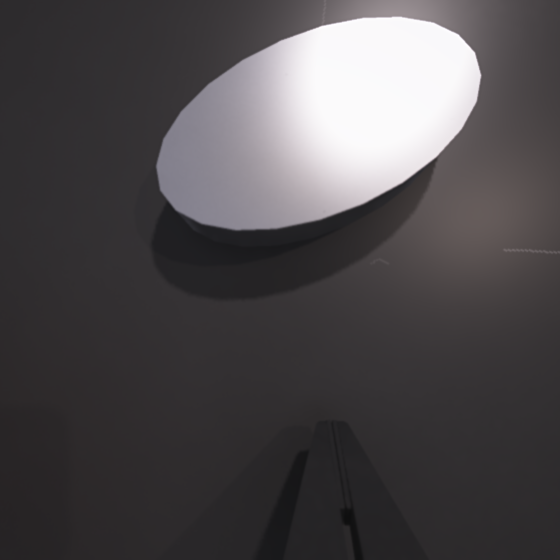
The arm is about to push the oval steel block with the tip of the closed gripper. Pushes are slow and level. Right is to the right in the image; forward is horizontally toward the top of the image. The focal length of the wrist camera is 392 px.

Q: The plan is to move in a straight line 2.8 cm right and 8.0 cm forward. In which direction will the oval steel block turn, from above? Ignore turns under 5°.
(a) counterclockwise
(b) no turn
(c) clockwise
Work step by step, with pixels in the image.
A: The push goes from [330, 427] to [422, 143].
In the image, it goes mostly up.
The center of mass is at [317, 138].
The push's line passes right of the center of mass.
Pushing up, right of the center of mass, turns it counterclockwise.
Answer: a

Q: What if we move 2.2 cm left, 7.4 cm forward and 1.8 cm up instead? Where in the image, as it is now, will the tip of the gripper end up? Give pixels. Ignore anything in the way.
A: [244, 136]
